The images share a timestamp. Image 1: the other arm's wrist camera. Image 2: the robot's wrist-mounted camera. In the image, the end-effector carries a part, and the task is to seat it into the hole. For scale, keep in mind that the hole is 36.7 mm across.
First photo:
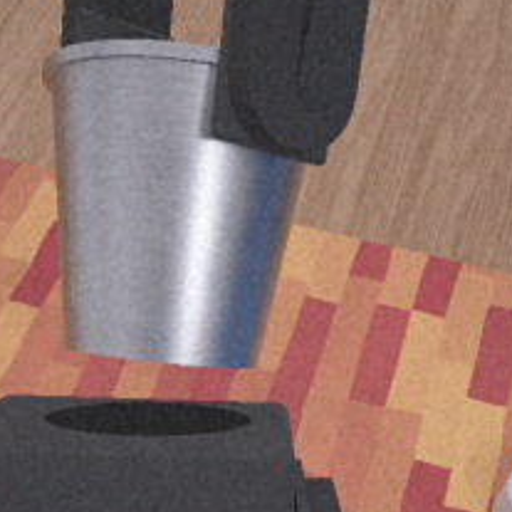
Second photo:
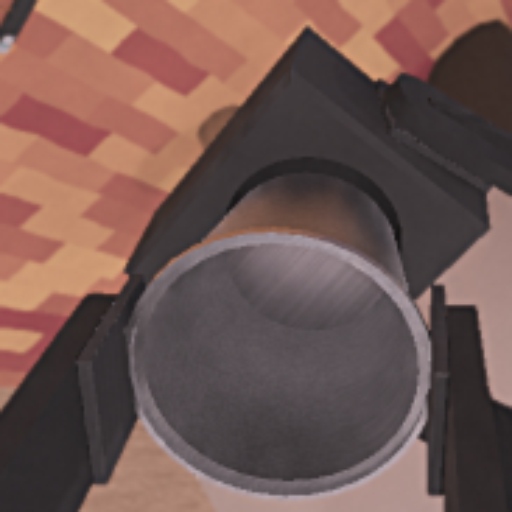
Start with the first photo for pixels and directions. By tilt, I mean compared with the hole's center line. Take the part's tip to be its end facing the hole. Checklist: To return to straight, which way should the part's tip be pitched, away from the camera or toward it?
The tip should be pitched 2.5° away from the camera.
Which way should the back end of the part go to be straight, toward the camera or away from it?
Toward the camera, by 2.5°.
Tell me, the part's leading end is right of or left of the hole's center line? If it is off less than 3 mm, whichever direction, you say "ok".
ok
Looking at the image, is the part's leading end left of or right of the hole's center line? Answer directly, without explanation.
Right
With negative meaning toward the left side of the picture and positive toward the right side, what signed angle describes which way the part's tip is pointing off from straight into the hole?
-5.0°
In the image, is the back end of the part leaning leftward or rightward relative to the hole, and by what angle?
Rightward, 5.0°
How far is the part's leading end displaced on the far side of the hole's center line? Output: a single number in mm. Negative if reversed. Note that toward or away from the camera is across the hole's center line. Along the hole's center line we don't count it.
1
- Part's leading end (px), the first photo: (161, 357)
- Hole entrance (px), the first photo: (148, 417)
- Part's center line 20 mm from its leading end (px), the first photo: (172, 240)
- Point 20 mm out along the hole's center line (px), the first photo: (149, 302)
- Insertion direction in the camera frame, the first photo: [-0.02, 0.98, 0.21]
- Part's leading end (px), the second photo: (309, 255)
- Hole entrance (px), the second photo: (312, 239)
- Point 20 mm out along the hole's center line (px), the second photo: (301, 290)
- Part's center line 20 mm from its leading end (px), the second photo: (298, 302)
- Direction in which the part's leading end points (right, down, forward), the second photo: [0.01, -0.44, 0.90]
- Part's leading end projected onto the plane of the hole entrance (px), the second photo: (315, 229)
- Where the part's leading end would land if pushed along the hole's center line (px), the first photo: (160, 416)
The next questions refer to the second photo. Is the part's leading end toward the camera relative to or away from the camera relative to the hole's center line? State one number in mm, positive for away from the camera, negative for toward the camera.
-2
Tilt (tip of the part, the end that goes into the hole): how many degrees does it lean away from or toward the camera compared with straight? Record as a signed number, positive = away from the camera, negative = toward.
5.5°
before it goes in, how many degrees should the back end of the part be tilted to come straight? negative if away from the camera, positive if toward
-5.5°
